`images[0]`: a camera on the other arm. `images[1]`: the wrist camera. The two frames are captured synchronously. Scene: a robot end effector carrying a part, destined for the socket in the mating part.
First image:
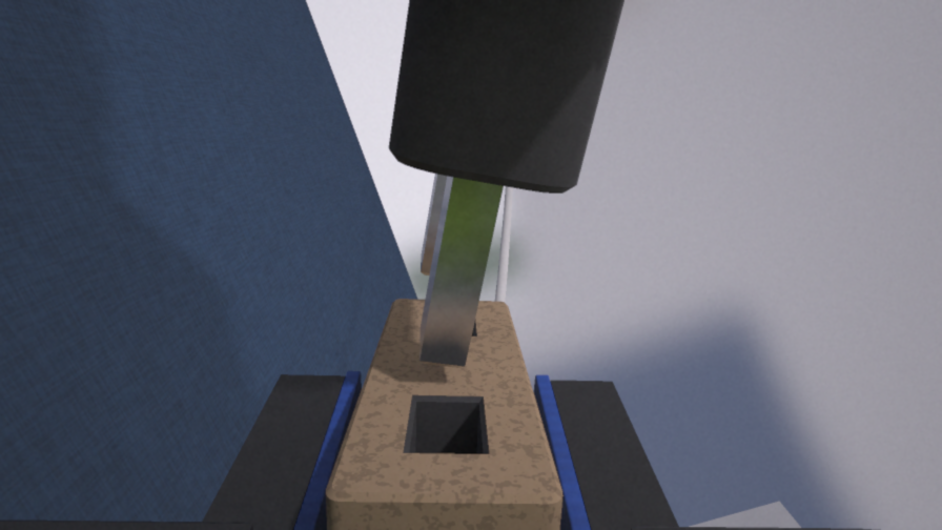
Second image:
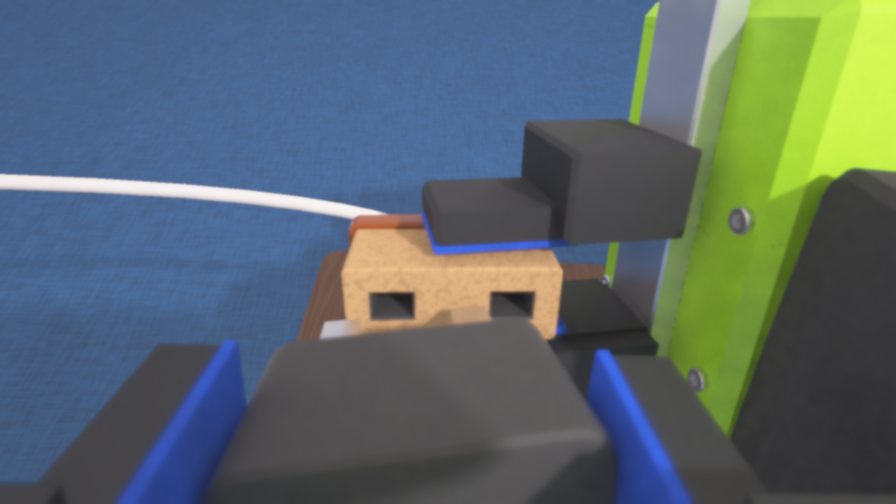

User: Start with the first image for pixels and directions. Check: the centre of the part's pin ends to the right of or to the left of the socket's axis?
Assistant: left
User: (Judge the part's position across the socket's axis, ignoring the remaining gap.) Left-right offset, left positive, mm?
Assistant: 1.4 mm
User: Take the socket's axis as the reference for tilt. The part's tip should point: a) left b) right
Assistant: b
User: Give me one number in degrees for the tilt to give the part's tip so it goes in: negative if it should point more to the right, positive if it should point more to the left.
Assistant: -9°
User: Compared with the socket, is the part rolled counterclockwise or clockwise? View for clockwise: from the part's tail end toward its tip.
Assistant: counterclockwise
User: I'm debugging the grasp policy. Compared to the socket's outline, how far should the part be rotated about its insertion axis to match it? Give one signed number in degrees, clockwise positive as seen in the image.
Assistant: 4°
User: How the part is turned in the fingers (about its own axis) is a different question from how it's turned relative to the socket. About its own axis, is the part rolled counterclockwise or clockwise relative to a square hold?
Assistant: counterclockwise
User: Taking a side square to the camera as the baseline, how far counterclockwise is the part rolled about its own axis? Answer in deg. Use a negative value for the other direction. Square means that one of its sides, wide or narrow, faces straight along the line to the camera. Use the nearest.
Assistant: 6
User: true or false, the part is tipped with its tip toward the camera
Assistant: false
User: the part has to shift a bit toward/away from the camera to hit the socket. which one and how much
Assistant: toward, 8.3 mm
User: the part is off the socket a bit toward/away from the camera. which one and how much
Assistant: away, 8.3 mm
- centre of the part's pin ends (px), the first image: (437, 303)
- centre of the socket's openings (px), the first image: (448, 362)
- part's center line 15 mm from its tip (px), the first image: (462, 171)
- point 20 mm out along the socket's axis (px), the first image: (454, 155)
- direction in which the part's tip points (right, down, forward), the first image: [-0.19, 0.93, 0.32]
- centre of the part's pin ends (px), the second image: (406, 322)
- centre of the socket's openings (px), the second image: (452, 306)
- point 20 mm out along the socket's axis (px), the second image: (457, 375)
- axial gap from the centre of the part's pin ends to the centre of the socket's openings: 3.3 mm
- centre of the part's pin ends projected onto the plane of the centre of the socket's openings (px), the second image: (407, 313)
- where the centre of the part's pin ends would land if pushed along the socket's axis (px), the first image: (436, 330)
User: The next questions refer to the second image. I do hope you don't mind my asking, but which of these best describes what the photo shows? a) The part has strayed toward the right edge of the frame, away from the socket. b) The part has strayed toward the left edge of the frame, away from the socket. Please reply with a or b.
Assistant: b
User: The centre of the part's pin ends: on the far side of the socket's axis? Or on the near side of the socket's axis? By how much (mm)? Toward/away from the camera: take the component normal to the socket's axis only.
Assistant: far side, 1.5 mm
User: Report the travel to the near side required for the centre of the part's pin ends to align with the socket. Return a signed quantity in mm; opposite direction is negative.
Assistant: 1.5
